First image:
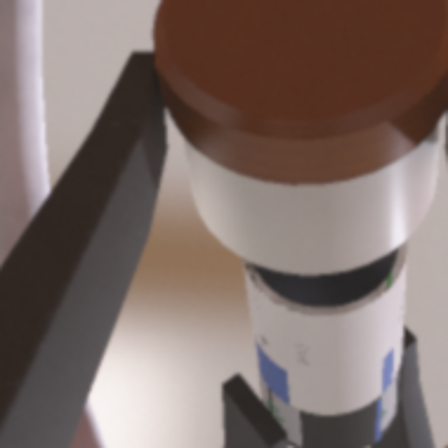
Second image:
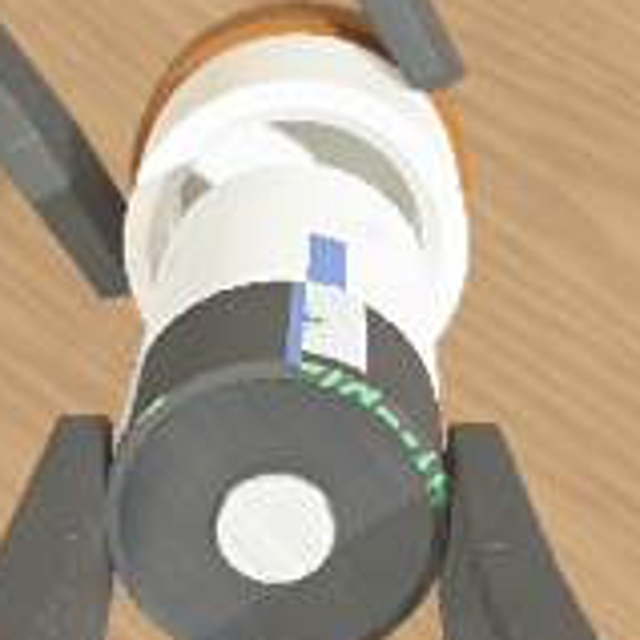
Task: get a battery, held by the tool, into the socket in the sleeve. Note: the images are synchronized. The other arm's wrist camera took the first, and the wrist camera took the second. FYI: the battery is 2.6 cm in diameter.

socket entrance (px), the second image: [295, 251]
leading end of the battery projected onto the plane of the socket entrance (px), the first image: [321, 178]
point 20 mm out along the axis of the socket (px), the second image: [291, 320]
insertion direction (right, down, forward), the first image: [-0.04, -0.66, -0.75]
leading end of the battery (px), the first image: [324, 242]
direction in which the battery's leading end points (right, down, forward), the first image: [-0.04, -0.66, -0.75]
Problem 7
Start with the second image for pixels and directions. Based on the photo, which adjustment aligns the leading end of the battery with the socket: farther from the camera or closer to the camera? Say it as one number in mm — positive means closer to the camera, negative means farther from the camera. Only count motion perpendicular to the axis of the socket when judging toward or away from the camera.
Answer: -1.7
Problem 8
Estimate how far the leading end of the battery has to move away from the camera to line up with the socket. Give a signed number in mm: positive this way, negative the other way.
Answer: 1.7
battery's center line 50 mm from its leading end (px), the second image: [275, 524]
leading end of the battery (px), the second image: [292, 291]
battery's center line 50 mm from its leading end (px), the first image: [330, 393]
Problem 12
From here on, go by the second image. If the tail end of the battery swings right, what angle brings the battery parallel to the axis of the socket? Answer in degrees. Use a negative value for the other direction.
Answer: 0
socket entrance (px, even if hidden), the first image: [313, 171]
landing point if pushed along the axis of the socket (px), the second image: [295, 236]
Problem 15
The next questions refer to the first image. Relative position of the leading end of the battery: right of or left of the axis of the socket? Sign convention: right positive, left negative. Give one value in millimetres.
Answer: 1.0
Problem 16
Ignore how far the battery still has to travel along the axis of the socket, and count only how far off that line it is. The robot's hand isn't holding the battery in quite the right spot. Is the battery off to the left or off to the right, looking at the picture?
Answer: It's off to the right.
